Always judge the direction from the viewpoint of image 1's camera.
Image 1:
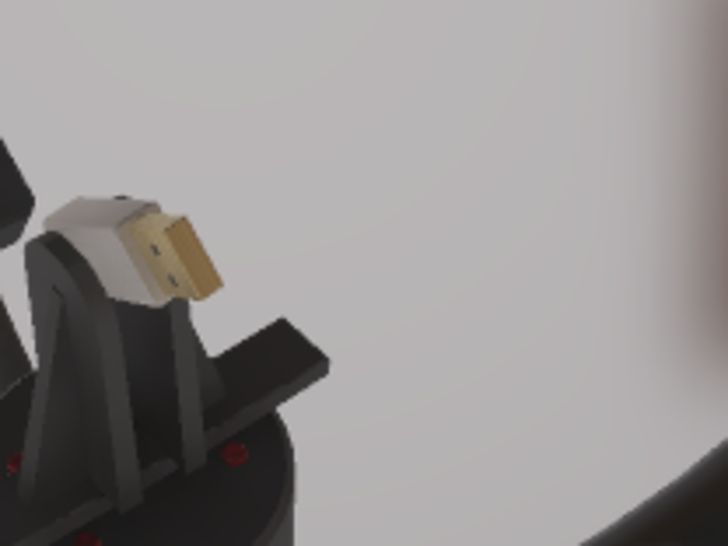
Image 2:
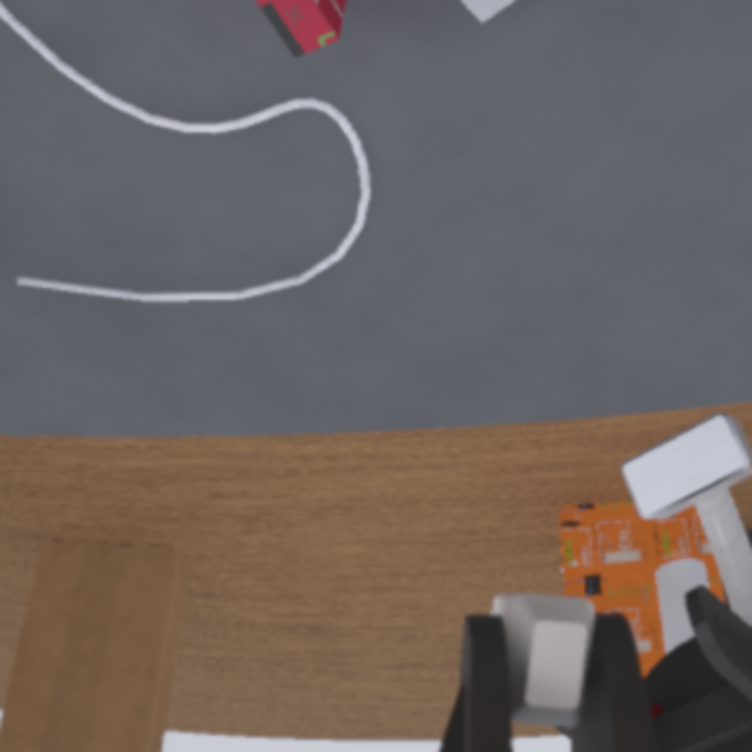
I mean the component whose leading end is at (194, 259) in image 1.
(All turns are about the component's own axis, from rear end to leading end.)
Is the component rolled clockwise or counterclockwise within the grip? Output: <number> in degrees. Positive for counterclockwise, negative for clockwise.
6
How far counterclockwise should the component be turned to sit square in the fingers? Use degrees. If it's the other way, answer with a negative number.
-6
